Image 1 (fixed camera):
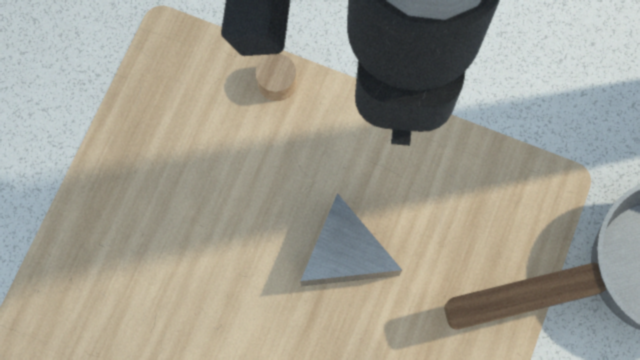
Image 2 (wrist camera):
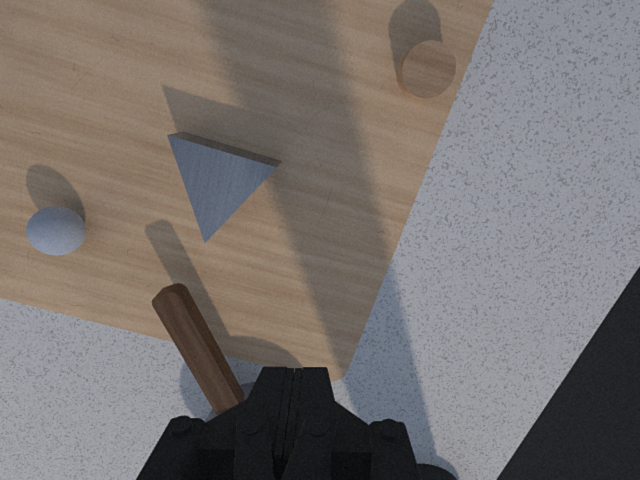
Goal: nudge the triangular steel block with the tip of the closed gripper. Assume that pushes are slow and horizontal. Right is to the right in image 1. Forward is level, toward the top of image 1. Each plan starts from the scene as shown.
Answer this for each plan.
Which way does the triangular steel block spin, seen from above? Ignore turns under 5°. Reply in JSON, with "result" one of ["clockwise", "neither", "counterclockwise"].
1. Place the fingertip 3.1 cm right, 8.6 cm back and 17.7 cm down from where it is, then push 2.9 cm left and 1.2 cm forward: {"result": "neither"}
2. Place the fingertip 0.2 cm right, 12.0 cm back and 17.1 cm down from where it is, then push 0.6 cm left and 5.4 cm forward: {"result": "counterclockwise"}
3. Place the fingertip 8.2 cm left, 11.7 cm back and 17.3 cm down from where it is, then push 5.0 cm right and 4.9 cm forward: {"result": "clockwise"}
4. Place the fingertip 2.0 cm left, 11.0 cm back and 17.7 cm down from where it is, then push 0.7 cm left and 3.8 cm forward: {"result": "neither"}
